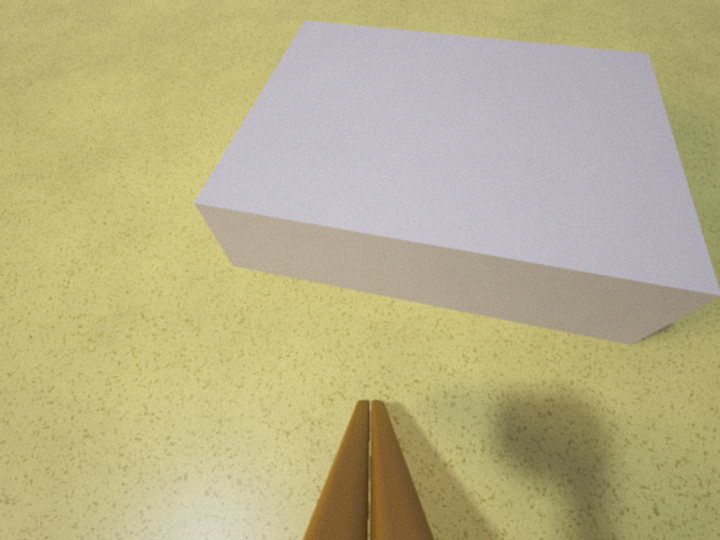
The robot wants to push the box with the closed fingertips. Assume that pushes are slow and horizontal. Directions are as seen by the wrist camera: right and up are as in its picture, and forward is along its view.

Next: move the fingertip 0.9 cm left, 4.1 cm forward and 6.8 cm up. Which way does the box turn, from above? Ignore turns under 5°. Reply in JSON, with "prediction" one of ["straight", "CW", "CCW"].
{"prediction": "CW"}

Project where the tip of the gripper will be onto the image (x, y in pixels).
[347, 220]
